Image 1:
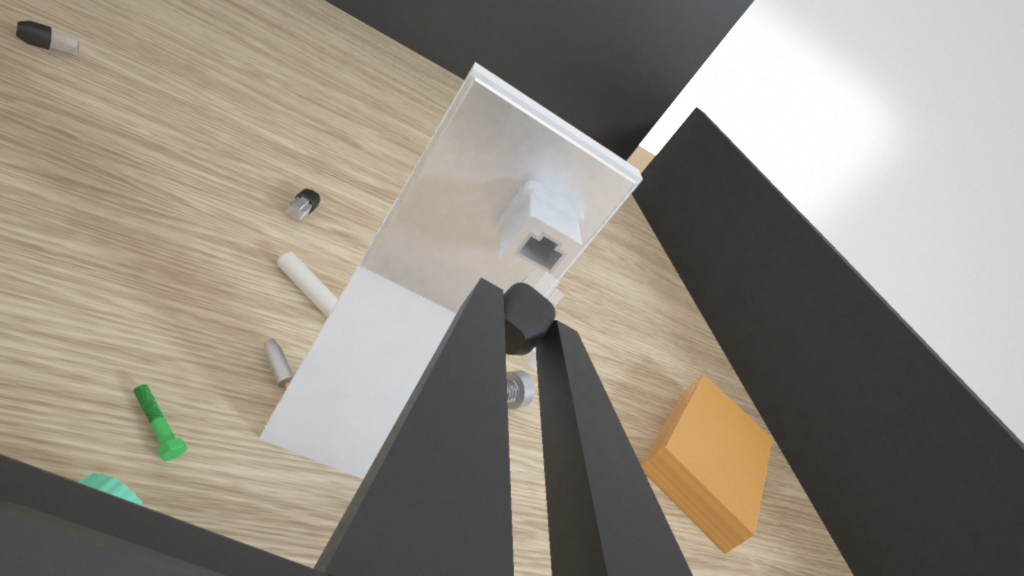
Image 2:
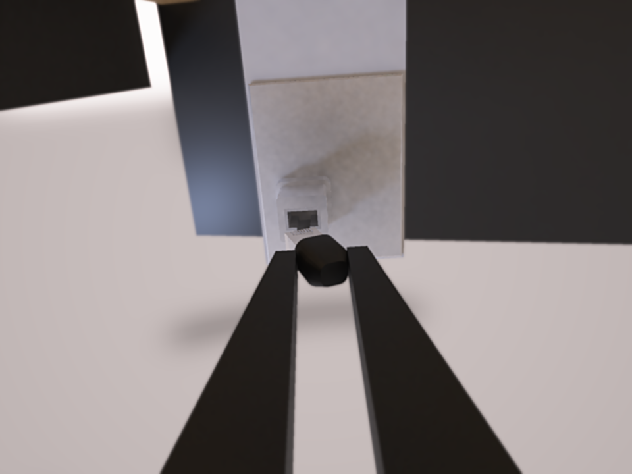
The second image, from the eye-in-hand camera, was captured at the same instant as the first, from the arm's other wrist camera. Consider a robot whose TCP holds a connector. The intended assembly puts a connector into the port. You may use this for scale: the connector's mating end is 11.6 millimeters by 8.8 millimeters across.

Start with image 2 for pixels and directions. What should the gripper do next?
Tilt the connector's back end 21.5 degrees left and 3.7 degrees away from the camera, pivoting on its tip. Then push it straight in.

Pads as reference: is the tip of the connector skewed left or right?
Left

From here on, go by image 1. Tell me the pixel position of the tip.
[542, 289]

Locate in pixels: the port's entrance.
[540, 253]

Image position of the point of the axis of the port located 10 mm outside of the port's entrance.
[541, 270]

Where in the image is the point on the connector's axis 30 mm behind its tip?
[508, 333]

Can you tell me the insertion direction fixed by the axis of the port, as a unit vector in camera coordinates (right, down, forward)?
[0.02, -0.57, 0.82]

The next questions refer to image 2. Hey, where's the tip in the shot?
[300, 238]

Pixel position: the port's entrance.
[302, 219]

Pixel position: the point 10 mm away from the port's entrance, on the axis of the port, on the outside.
[301, 227]

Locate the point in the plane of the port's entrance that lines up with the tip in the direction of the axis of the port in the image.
[302, 219]

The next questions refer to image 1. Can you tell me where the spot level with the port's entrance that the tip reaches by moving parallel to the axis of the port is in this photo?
[540, 253]
